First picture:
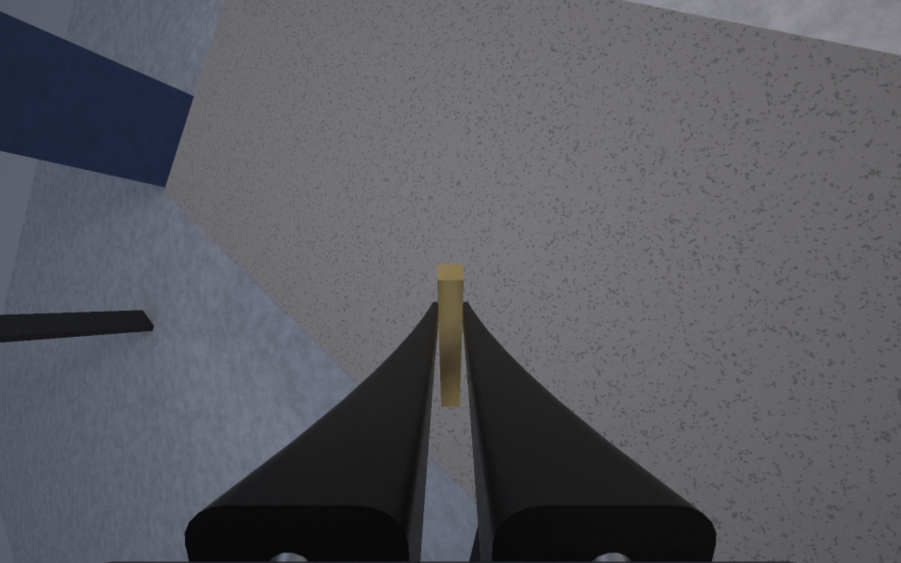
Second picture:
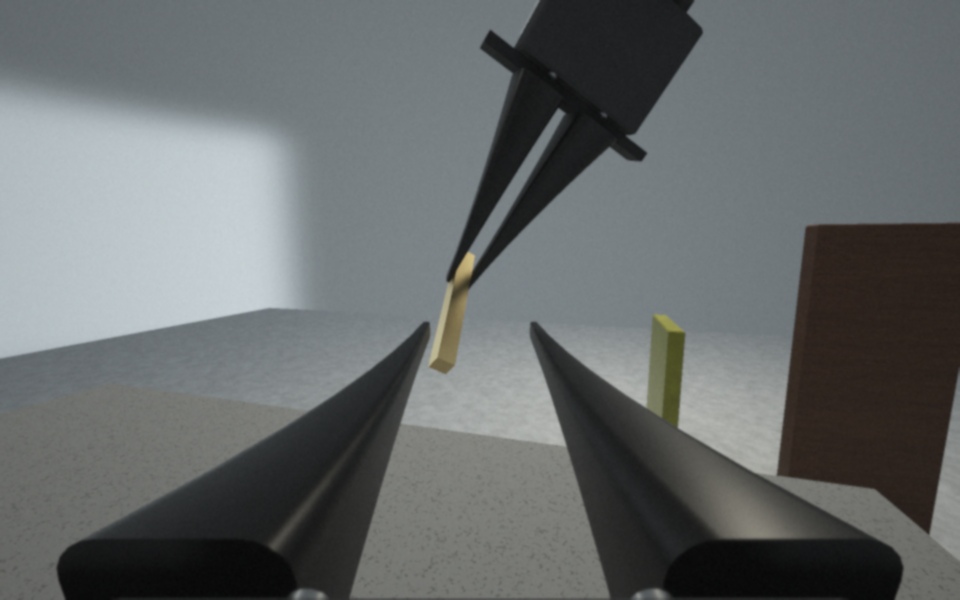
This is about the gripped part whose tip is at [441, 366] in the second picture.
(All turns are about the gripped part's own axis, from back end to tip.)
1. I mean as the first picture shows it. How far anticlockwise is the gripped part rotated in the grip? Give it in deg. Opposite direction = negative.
0

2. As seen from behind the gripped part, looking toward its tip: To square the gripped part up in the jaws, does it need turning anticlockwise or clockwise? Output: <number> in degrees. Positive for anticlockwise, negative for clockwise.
0
